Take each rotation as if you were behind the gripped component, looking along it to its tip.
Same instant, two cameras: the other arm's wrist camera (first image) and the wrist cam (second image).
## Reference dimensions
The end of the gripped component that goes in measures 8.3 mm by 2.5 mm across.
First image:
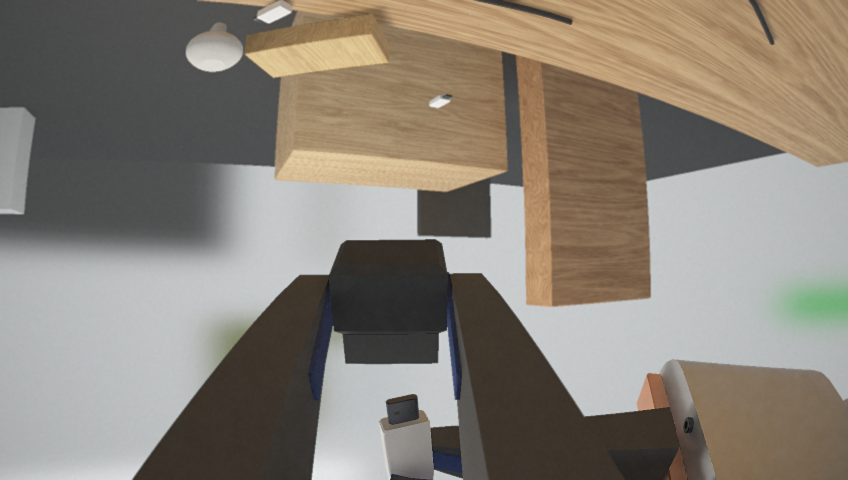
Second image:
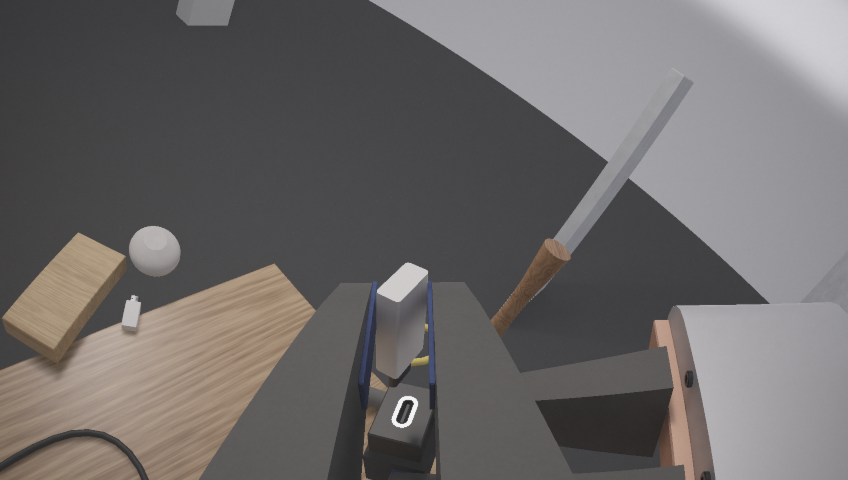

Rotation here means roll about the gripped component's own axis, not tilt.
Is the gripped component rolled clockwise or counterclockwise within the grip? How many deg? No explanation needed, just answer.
Clockwise, 31 degrees
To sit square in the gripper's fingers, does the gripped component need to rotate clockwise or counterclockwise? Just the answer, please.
Counterclockwise
